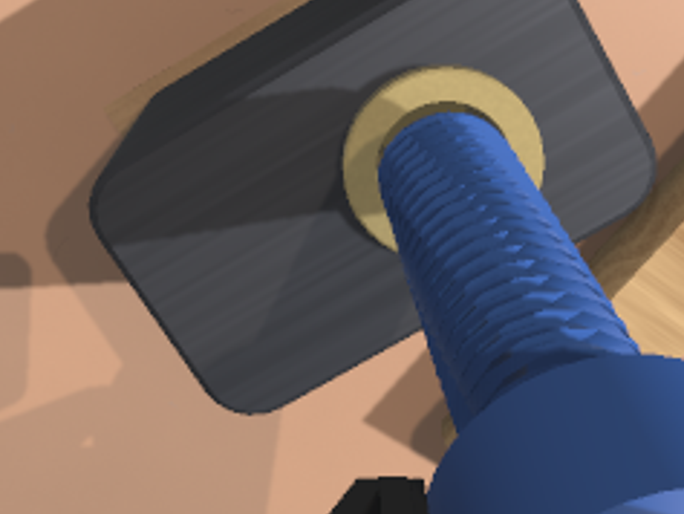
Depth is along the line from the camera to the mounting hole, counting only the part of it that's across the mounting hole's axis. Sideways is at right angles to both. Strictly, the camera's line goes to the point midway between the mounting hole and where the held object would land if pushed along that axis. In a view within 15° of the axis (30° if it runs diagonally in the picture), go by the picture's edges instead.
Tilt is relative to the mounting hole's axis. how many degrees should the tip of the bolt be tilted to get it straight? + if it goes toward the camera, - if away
-10°
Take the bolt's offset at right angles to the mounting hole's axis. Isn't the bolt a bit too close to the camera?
Yes
